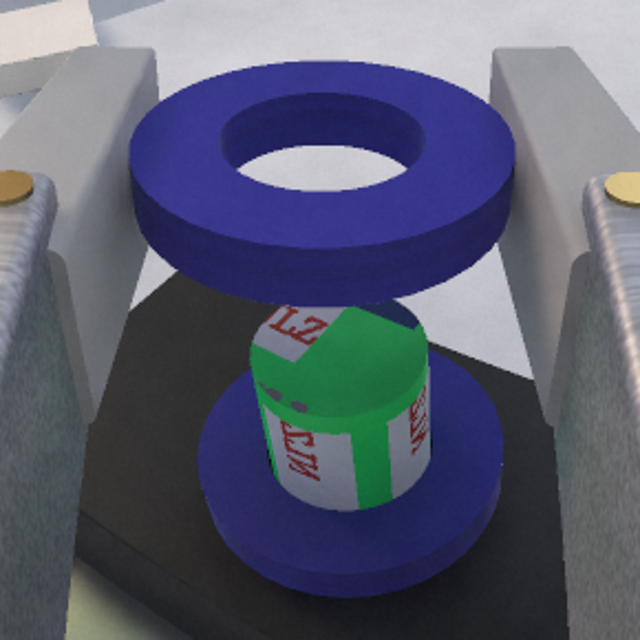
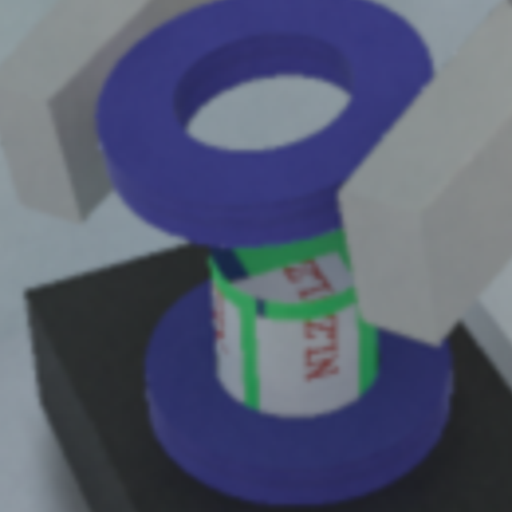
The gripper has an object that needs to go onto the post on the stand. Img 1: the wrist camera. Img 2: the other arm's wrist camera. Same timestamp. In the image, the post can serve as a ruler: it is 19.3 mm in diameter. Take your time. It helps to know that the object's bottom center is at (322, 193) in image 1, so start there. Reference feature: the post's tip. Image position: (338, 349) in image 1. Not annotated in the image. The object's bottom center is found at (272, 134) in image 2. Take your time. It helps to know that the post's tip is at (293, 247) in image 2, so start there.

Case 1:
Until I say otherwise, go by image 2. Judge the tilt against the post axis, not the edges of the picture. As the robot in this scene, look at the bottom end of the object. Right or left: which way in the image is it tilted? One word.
right
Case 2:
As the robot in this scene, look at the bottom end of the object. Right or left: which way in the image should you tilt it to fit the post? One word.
left
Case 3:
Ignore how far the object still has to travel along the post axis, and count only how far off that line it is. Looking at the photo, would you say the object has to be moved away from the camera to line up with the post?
Yes
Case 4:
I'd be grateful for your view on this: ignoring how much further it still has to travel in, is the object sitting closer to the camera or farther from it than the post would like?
closer
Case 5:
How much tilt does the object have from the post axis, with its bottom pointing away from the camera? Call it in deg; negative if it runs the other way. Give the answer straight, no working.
3
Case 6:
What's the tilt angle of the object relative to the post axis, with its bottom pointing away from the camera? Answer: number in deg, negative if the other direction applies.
3
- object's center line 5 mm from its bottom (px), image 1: (322, 149)
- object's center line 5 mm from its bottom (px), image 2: (265, 98)
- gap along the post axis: 19.0 mm
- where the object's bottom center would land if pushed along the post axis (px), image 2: (277, 265)
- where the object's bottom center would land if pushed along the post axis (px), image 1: (337, 325)
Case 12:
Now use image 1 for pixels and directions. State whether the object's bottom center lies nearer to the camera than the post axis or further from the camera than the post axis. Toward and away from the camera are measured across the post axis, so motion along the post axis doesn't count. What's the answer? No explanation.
further
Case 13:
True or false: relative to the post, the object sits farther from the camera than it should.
True
